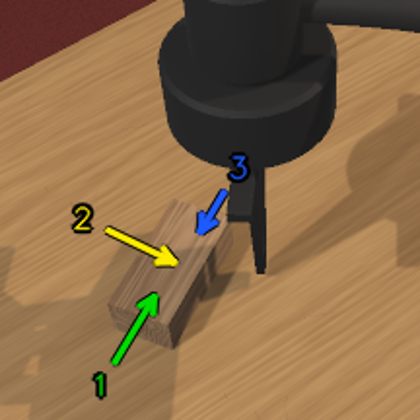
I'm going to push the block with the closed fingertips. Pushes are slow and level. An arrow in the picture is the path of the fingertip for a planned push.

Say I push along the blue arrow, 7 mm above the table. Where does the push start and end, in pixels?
From (224, 192) to (200, 231)

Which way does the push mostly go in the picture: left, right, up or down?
down

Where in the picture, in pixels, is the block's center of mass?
(173, 272)

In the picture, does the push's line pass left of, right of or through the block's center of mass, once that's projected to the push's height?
Through it

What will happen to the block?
It slides along with almost no turn.
